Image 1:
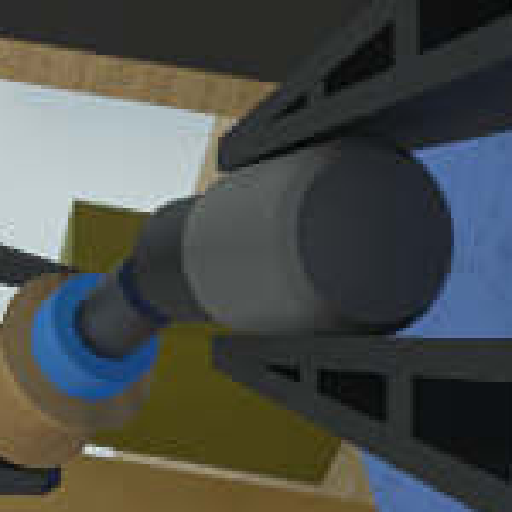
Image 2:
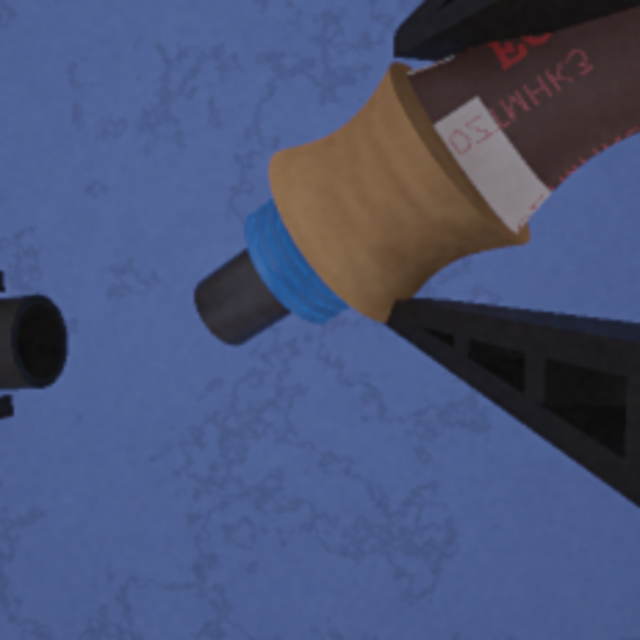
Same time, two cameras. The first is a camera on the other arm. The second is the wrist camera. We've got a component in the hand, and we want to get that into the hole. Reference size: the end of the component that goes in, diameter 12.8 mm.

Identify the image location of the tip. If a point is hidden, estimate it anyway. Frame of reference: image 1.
(152, 287)
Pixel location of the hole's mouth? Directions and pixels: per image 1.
(191, 260)
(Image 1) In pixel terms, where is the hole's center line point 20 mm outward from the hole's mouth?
(131, 268)
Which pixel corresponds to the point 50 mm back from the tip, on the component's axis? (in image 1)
(22, 397)
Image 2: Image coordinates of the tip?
(220, 313)
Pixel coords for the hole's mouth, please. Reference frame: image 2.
(41, 341)
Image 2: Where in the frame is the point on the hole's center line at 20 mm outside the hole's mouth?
(139, 332)
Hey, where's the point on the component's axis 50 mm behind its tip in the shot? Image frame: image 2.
(478, 137)
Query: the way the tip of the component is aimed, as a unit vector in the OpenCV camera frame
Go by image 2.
[-0.68, 0.54, 0.50]
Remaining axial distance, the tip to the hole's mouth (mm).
31 mm
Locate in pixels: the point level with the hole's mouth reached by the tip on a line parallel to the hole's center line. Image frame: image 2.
(67, 327)
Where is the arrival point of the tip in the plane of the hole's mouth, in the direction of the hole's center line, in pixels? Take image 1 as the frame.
(248, 279)
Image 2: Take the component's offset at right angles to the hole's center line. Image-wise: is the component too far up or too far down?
Too far up
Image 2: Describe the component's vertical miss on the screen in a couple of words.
Too far up
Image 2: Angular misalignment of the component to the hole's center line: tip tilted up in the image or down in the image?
Down
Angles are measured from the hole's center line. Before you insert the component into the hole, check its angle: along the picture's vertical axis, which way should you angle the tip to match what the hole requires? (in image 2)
Up
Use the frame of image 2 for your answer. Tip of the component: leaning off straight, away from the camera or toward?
Away
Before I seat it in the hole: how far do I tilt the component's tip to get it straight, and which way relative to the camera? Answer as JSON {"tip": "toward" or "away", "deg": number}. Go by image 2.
{"tip": "toward", "deg": 10}
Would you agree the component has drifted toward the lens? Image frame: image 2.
No
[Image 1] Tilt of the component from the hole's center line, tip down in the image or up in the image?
Up
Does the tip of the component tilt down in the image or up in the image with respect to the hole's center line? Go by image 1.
Up
